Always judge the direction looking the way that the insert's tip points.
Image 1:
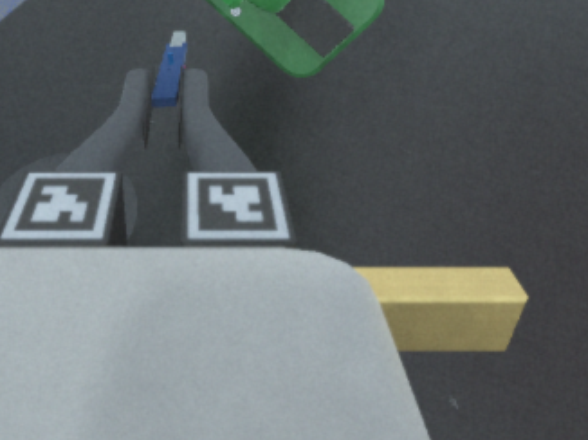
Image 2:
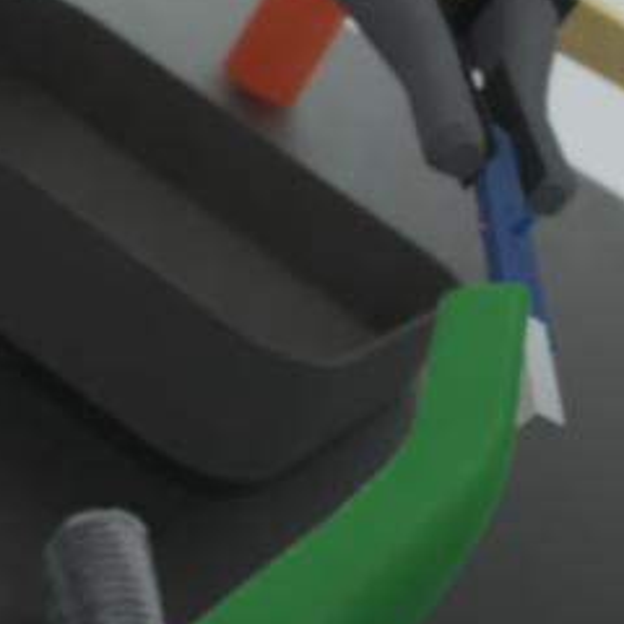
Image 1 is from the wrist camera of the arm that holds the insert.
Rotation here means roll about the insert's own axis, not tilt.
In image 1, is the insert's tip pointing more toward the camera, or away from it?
Away
